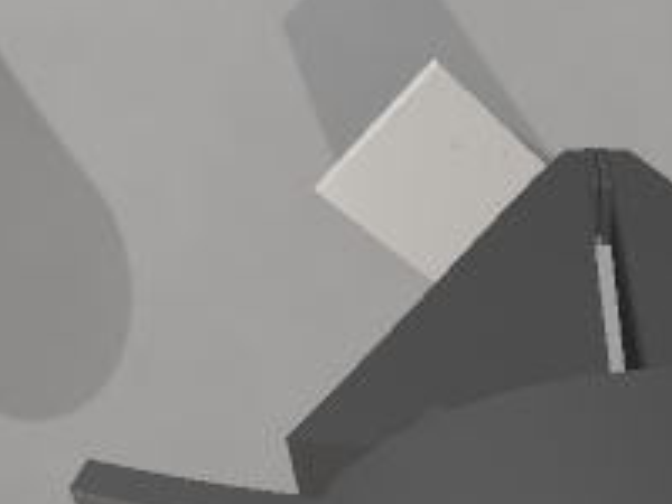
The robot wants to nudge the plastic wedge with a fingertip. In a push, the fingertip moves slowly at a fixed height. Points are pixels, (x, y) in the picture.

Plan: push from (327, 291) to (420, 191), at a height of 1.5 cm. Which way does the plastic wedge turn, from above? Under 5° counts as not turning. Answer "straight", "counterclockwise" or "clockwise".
straight
